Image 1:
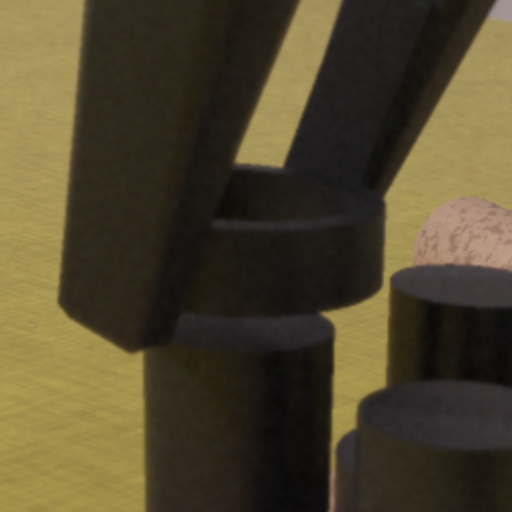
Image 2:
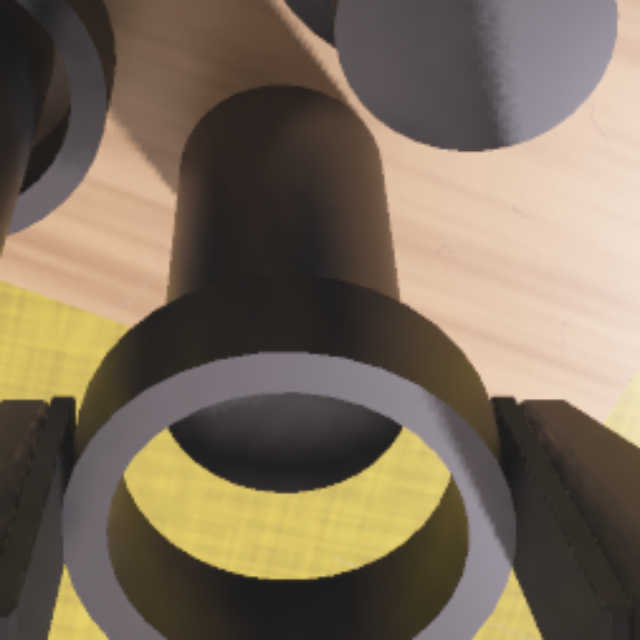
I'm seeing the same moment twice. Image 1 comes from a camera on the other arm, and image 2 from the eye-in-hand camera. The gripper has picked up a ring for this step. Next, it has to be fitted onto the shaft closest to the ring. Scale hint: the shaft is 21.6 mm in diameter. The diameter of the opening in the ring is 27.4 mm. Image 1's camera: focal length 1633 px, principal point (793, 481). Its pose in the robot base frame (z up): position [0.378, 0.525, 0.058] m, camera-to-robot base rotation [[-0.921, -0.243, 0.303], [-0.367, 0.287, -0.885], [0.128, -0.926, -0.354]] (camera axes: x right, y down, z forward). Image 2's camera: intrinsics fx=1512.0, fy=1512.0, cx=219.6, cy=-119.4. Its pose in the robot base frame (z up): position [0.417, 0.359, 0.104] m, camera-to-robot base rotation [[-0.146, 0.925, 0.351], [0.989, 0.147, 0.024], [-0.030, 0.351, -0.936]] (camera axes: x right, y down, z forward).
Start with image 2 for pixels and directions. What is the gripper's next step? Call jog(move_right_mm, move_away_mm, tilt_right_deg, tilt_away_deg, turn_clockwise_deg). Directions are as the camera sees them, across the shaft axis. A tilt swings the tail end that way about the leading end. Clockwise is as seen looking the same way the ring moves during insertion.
jog(-0.1, -1.1, 0, 0, 0)
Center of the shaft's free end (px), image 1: (240, 323)
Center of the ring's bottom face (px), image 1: (231, 275)
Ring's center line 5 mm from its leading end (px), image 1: (232, 233)
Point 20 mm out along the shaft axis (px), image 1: (241, 154)
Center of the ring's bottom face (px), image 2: (285, 449)
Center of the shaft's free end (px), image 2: (284, 392)
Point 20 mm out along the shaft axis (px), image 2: (287, 576)
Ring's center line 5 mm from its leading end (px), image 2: (286, 494)
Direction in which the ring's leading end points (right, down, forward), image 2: [0.03, -0.35, 0.94]
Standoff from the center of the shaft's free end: 5.7 mm
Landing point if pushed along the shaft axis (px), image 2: (285, 402)
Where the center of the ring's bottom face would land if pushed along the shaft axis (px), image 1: (231, 322)
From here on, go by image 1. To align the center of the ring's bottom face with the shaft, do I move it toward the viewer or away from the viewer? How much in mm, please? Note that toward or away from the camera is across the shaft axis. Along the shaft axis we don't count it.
Toward, 0.5 mm
